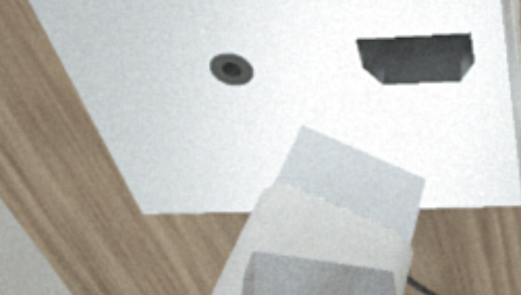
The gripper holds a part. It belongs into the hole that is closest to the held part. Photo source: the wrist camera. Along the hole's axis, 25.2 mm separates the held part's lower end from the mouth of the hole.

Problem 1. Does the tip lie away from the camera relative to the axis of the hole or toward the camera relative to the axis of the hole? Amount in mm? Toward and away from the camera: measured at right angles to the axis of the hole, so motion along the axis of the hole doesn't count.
2.7 mm away

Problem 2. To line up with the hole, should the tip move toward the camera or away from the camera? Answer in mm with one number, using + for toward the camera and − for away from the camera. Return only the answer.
+2.7
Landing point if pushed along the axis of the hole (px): (372, 64)
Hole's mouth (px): (416, 60)

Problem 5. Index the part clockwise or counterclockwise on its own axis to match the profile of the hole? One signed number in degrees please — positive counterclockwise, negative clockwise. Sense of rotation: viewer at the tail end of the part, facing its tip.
+28

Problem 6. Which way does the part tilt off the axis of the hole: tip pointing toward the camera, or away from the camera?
Away

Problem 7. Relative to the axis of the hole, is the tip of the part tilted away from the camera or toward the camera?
Away

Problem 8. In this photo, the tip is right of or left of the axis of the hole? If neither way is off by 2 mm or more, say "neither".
Left

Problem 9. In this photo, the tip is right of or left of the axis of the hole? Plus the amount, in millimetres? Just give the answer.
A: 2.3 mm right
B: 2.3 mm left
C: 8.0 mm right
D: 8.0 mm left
D
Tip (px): (352, 174)

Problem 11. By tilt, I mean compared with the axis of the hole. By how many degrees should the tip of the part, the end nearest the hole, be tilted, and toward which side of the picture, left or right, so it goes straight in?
8° to the left

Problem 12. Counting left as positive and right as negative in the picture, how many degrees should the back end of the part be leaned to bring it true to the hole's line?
-8°
